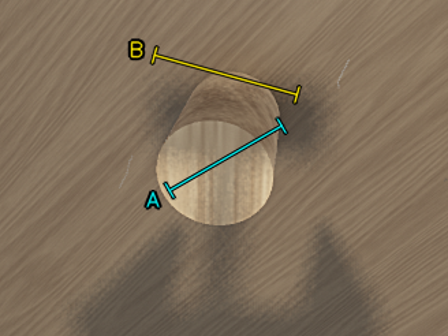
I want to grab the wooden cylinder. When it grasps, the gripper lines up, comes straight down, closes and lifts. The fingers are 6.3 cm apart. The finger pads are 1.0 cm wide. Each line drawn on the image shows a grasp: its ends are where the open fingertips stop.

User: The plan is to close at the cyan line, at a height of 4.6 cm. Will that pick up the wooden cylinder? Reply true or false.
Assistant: true
